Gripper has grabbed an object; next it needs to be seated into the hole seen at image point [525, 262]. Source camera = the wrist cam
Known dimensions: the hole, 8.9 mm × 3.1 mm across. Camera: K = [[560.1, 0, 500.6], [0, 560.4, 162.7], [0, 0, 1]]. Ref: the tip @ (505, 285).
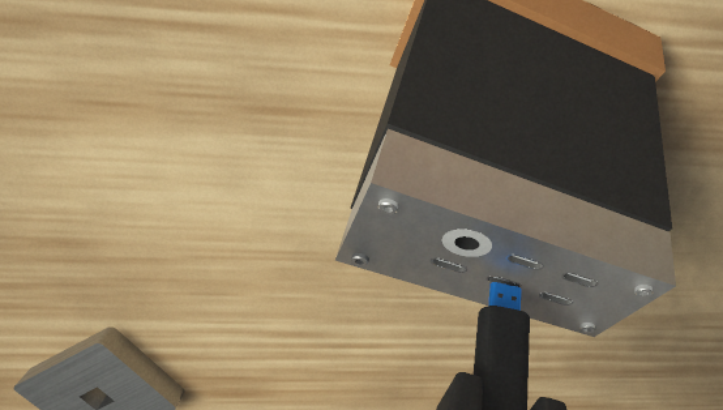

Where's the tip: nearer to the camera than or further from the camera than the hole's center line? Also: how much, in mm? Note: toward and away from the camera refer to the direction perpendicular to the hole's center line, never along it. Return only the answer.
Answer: further, 8.6 mm
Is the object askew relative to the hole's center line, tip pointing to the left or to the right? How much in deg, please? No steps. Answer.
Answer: left, 2°
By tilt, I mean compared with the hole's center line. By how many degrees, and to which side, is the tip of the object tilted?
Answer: 2° to the left
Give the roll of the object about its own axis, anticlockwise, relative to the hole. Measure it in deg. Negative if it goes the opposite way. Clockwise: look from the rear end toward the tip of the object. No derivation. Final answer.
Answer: 2
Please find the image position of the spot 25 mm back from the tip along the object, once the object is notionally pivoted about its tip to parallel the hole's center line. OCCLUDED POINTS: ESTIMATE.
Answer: (495, 387)
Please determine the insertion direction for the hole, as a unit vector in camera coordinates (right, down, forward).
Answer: [0.10, -0.76, 0.64]
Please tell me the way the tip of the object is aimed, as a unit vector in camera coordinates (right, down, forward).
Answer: [0.06, -0.82, 0.57]
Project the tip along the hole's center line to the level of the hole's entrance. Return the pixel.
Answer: (506, 277)
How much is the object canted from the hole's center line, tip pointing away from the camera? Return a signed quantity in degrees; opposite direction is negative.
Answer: -5
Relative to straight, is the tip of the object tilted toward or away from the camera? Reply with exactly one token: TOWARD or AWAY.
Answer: TOWARD
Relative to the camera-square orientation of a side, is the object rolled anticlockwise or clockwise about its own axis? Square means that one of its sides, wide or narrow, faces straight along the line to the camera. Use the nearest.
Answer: clockwise
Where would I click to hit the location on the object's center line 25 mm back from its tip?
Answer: (499, 391)
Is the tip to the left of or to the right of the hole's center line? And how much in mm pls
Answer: left, 4.2 mm
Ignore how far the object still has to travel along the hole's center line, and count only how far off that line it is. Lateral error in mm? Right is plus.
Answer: -4.2 mm
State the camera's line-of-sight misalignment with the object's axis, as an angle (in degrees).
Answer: 67°
